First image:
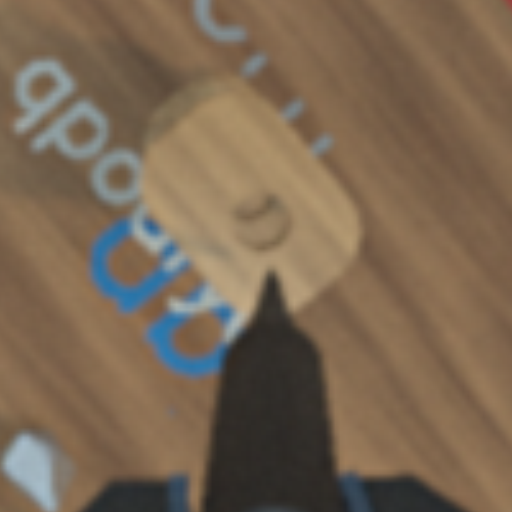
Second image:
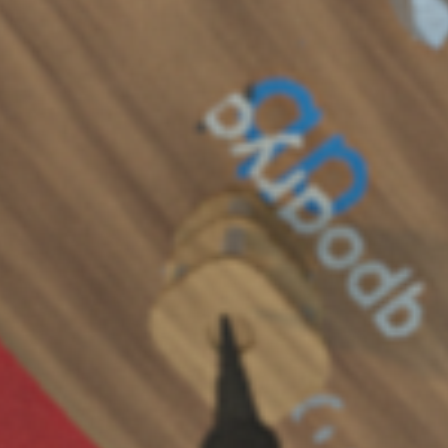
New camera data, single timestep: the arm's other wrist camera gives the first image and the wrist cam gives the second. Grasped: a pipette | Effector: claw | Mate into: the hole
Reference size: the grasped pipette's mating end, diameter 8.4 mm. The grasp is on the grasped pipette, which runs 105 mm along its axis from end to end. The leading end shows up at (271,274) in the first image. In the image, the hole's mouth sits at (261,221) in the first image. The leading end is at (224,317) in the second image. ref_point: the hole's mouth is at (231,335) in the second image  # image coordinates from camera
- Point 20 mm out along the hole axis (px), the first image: (273,246)
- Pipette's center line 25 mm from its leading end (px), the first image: (271,313)
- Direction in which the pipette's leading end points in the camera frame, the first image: [0.09, -0.20, 0.98]
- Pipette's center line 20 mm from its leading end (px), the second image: (230,361)
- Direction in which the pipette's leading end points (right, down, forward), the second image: [-0.08, -0.06, 1.00]
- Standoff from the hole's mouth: 7.3 mm
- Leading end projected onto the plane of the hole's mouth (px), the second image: (226,303)
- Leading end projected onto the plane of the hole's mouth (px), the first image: (267,264)

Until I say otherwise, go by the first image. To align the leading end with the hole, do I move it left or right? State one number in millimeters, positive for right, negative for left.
-1.1

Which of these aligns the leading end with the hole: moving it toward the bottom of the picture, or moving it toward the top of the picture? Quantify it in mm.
6.9 mm up

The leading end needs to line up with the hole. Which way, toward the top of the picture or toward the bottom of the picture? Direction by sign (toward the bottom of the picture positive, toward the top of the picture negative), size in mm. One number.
-6.9

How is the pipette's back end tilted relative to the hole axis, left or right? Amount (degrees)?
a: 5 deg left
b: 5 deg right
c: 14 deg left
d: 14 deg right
a

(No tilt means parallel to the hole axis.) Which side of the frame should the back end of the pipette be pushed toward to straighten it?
Right

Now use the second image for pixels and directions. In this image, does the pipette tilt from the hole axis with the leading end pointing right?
No

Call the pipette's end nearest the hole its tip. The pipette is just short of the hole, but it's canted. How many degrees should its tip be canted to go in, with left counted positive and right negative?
-5°
